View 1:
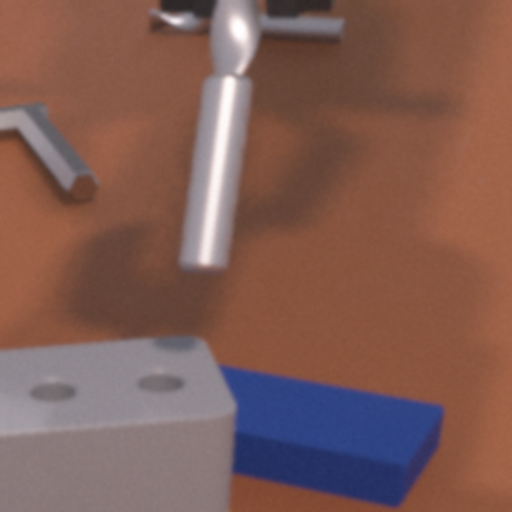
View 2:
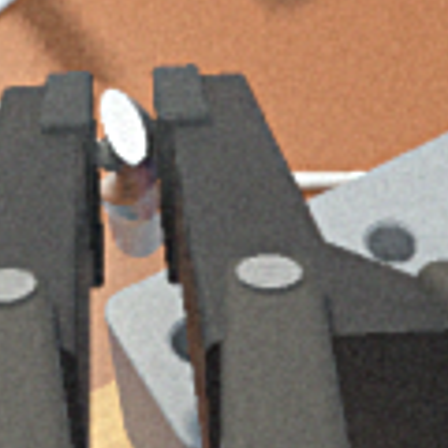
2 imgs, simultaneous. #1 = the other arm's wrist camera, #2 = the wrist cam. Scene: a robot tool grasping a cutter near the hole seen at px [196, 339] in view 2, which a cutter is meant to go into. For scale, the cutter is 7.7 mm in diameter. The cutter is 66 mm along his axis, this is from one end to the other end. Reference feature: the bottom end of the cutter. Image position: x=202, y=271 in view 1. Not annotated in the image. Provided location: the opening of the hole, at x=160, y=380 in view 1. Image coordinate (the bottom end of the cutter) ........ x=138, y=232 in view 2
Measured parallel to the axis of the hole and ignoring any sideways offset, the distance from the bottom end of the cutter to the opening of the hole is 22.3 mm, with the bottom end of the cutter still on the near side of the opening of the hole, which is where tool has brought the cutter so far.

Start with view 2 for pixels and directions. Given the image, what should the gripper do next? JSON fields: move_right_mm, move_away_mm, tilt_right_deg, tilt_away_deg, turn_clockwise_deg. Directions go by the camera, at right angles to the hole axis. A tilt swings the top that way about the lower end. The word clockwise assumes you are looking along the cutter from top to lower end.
{"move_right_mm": 7.0, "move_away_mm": -4.6, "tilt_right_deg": -1, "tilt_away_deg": 29, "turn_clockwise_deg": 0}
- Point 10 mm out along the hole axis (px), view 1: x=162, y=326
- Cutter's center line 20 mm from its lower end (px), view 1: x=220, y=142
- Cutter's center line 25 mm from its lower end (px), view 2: x=133, y=202
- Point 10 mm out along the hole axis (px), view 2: x=193, y=302
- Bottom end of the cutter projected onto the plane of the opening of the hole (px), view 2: x=149, y=318
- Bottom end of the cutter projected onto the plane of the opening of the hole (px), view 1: x=195, y=396
